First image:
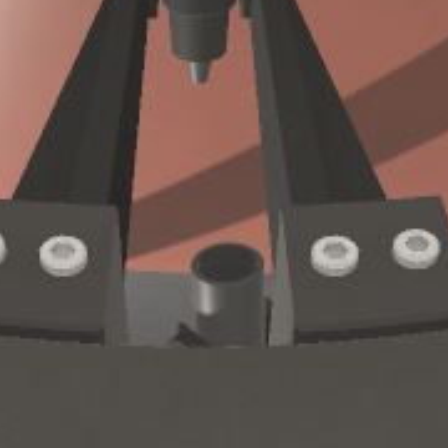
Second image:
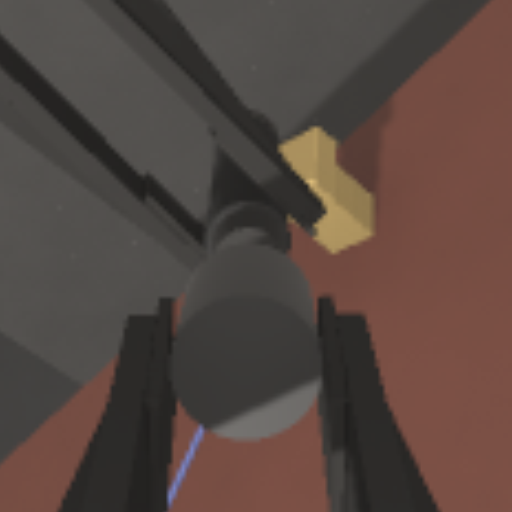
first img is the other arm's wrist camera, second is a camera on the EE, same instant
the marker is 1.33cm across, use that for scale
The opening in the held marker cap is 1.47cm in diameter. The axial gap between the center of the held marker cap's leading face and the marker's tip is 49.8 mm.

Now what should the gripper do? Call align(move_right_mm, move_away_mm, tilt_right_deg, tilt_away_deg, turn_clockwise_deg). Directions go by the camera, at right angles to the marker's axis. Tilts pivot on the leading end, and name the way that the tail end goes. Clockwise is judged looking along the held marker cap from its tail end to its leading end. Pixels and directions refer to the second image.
align(0.1, 10.1, 1, 5, 0)
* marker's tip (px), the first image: (199, 79)
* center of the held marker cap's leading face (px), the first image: (227, 263)
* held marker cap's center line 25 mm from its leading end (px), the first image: (230, 332)
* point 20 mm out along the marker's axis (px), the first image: (199, 151)
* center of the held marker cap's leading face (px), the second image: (248, 304)
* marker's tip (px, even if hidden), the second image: (248, 272)
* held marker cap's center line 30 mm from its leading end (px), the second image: (246, 362)
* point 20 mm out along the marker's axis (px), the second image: (249, 308)
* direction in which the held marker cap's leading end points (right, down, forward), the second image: [0.00, -0.05, 1.00]
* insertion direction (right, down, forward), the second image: [-0.01, -0.13, 0.99]
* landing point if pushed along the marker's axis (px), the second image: (247, 216)
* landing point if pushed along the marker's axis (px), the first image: (230, 96)
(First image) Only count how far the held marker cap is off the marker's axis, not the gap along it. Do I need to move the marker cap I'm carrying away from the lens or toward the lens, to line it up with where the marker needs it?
I need to move it away from the lens.
